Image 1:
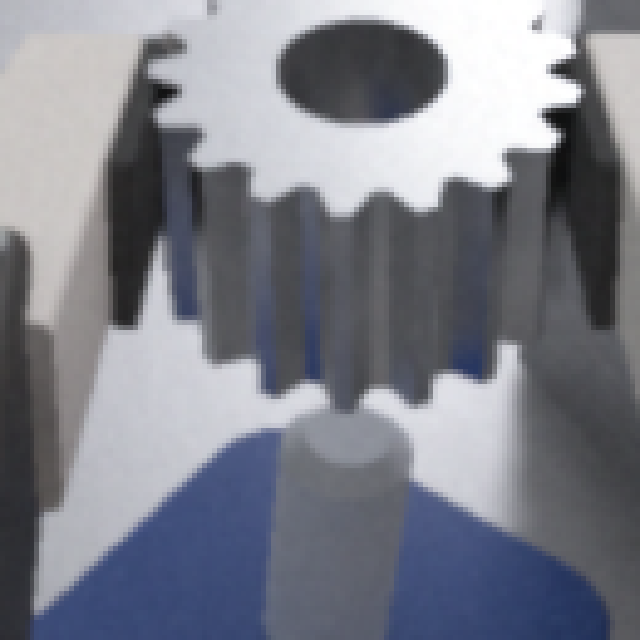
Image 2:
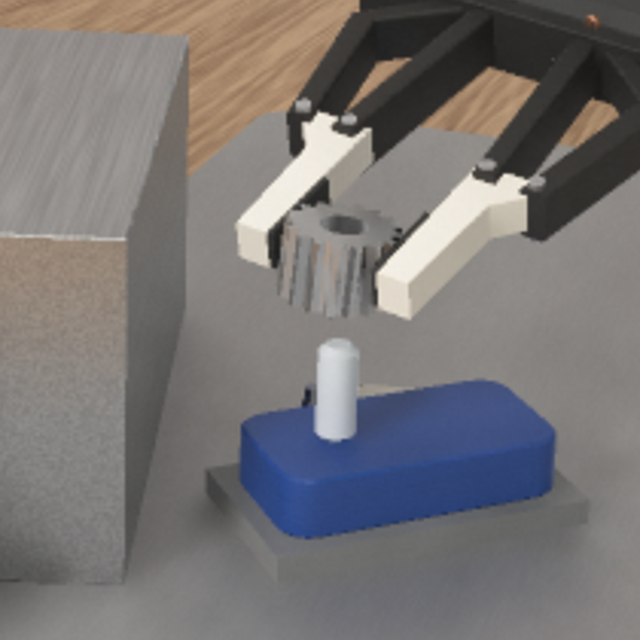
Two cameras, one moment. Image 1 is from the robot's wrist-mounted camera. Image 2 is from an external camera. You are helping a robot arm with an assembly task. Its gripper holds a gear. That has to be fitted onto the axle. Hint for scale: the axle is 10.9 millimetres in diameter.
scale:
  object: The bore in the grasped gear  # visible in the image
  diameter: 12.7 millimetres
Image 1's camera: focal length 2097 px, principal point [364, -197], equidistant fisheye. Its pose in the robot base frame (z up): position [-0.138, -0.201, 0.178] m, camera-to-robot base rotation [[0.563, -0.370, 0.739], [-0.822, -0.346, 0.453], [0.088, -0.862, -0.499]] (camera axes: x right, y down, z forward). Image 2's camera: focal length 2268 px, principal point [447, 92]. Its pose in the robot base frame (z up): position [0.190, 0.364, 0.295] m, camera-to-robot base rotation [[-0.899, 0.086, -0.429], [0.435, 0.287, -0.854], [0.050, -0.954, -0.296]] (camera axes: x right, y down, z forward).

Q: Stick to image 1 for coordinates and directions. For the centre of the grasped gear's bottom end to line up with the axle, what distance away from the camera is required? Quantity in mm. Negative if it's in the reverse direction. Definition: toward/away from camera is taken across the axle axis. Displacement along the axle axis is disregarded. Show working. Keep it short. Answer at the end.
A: Image 1: leading end at [363, 266], axle at [348, 434]
Image 2: leading end at [334, 293], axle at [338, 343]
Let g be the gap along the axis, d the offset away from image 1's camera, and s the offset to the right in image 1
s ≈ -0.5 mm
In image 1 it looks 13.1 mm out along the axis: 0.68 g + 0.73 d = 13.1
In image 2 it looks 13.1 mm out along the axis: 0.92 g - 0.32 d + 0.24 s = 13.1
Solving: g = 15.6 mm, d = 3.4 mm
Final answer: -3.4

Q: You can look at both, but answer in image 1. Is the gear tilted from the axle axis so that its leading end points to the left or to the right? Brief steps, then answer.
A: Leading end at [363, 266]
10 mm back along its center line: [363, 169]
If it were straight, that would be at [374, 168]
The difference has a component of 11.6 px to the left
At about 13.45 px/mm, that's 11.6 / 13.45 = 0.9 mm
Its back end leans asin(0.9 / 10) = 5° that way, so its leading end points to the right
Final answer: right

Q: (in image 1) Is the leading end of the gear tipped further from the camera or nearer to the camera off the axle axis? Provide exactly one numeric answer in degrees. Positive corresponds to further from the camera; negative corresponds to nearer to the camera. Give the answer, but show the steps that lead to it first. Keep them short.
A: Leading end at [363, 266]
10 mm back along its center line: [363, 169]
If it were straight, that would be at [374, 168]
The difference has a component of 1.9 px nearer to the camera
At about 8.58 px/mm, that's 1.9 / 8.58 = 0.2 mm
Its back end leans asin(0.2 / 10) = 1° that way, so its leading end points further from the camera
Final answer: 1

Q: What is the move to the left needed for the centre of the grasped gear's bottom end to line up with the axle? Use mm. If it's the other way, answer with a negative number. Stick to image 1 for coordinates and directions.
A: -0.5
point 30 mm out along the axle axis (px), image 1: [383, 152]
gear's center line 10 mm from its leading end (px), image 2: [339, 258]
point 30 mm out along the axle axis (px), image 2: [343, 238]
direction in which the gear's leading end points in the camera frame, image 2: [-0.13, 0.94, 0.32]
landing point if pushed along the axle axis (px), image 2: [332, 348]
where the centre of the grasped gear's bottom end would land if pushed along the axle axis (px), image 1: [346, 404]

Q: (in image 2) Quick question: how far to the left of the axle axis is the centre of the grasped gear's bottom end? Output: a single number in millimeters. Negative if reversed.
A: 1.6

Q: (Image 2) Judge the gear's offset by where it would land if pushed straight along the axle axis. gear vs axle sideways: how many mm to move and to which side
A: 1.6 mm, right
